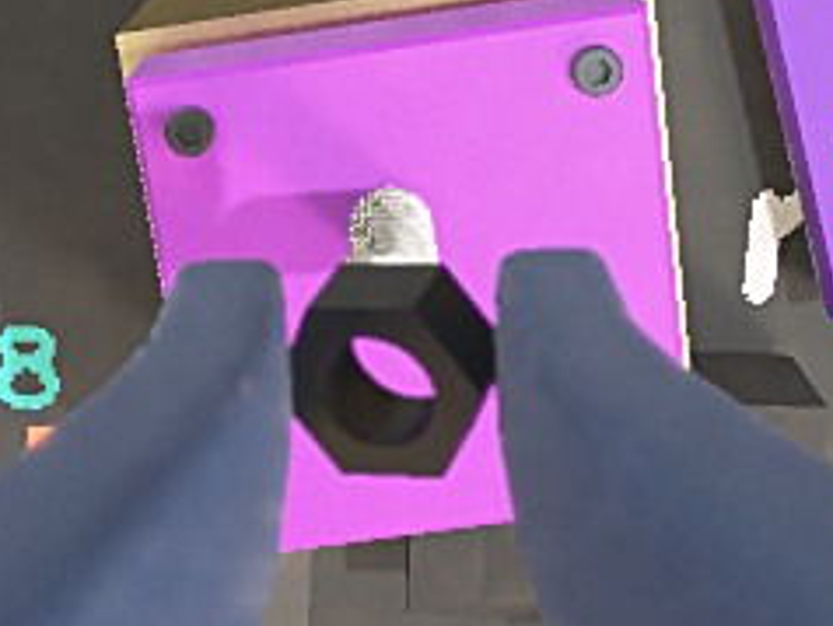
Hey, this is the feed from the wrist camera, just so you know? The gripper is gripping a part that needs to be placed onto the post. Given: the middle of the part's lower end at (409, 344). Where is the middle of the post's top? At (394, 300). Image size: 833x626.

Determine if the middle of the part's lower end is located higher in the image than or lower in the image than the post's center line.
higher
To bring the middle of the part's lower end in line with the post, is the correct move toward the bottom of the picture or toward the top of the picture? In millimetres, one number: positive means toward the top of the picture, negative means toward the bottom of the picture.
-5
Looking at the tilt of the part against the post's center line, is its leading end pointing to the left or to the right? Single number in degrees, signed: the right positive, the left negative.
20
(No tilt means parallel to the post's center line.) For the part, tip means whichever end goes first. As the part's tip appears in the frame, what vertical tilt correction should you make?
Tip tilted down
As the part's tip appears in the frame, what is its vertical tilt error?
Tip tilted up
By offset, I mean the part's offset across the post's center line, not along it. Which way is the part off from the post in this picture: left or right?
right
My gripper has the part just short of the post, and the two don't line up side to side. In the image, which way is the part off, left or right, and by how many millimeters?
Right, 1 mm
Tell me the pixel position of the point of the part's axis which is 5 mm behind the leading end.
(384, 380)
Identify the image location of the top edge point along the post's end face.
(394, 255)
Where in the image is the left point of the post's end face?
(348, 300)
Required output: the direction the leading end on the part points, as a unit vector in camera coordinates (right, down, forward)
[0.37, -0.51, 0.78]
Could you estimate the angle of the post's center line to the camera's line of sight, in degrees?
15°
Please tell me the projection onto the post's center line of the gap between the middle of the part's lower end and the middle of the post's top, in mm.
31 mm
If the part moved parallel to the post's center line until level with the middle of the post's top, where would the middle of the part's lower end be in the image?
(402, 239)
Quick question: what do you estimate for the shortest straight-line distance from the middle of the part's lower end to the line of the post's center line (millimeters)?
5 mm
